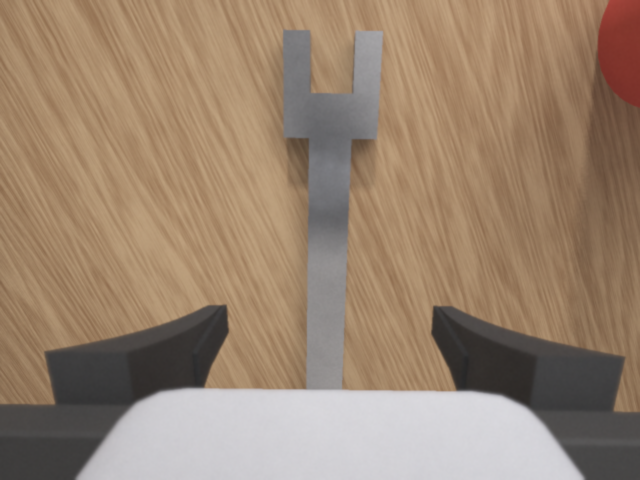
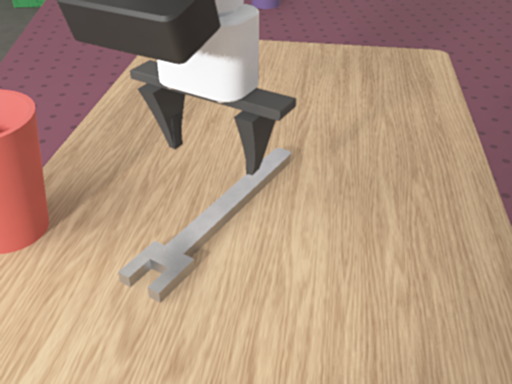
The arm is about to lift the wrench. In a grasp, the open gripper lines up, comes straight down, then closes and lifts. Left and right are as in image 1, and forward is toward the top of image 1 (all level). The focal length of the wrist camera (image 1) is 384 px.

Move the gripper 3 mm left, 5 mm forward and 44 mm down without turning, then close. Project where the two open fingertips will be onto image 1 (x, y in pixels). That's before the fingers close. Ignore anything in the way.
(251, 252) and (394, 252)

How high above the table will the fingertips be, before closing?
5 mm

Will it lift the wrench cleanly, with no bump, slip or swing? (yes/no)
yes
